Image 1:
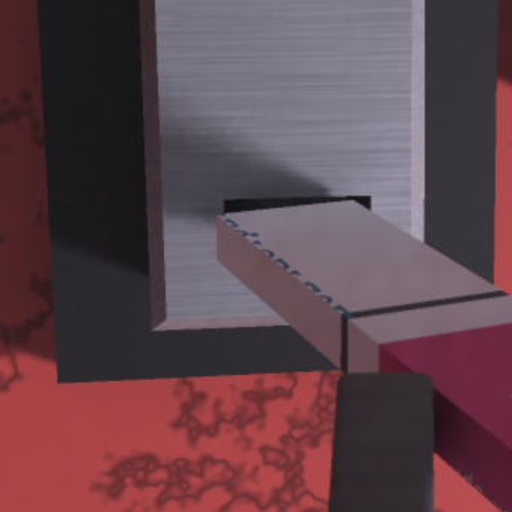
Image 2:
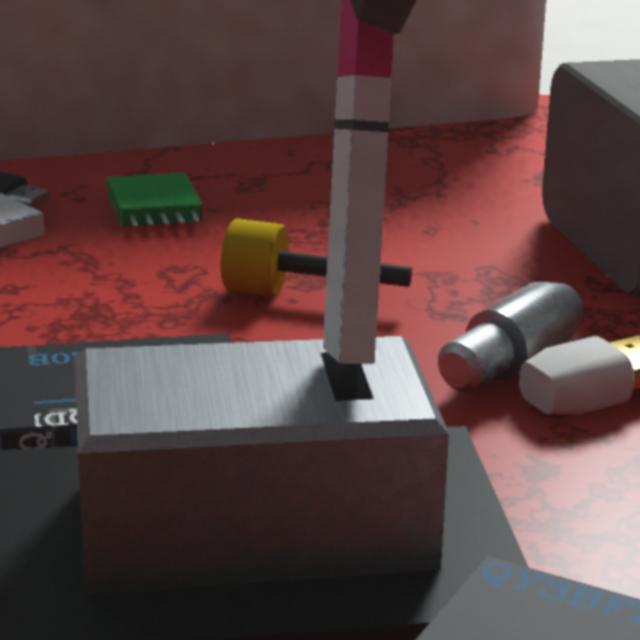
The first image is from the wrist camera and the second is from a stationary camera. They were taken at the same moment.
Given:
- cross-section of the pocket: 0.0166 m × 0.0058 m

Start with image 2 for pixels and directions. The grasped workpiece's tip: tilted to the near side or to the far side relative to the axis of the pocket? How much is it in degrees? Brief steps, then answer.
If it were straight, the grasped workpiece would be seen about 64° from end-on
It's seen about 83° from end-on
Its back end leans 83 - 64 = 19° to the far side, so its tip points to the near side
Answer: Near side, 19°
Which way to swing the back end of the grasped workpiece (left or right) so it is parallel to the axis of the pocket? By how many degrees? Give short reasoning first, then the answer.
Tip at (348, 356)
30 mm back along its center line: (359, 153)
If it were straight, that would be at (353, 165)
The difference has a component of 5.9 px right
At about 6.98 px/mm, that's 5.9 / 6.98 = 0.8 mm
Its back end leans asin(0.8 / 30) = 2° that way, so its tip points left
Answer: Left, 2°
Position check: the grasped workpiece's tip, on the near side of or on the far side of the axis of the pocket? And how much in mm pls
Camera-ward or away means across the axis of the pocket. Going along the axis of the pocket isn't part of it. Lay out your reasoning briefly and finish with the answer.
Image 2: tip at (348, 356), pocket at (346, 375)
Image 1: tip at (286, 229), pocket at (298, 222)
Let g be the gap along the axis, d the offset away from image 2's camera, and s the offset to the right in image 2
s ≈ 0.2 mm
In image 2 it looks 2.8 mm out along the axis: 0.9 g + 0.44 d = 2.8
In image 1 it looks -1.5 mm across the axis (right is positive): 0.89 d - 0.45 s = -1.5
Solving: g = 3.9 mm, d = -1.6 mm
Answer: Near side, 1.6 mm
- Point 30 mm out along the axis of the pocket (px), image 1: (320, 289)
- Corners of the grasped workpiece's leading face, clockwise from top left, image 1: (216, 214), (352, 199), (352, 244), (216, 260)
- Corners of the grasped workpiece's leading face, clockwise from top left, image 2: (322, 348), (356, 350), (374, 364), (339, 363)
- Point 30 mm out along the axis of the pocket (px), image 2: (351, 187)
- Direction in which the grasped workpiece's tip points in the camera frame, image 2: [-0.07, 0.99, 0.16]
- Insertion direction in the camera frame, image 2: [-0.06, 0.88, 0.46]
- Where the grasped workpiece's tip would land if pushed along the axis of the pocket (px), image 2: (347, 380)
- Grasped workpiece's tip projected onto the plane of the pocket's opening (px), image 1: (283, 222)
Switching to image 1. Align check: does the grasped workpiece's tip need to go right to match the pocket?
Yes
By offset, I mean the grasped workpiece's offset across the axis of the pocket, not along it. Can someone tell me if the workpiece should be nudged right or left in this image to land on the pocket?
It should be nudged right.
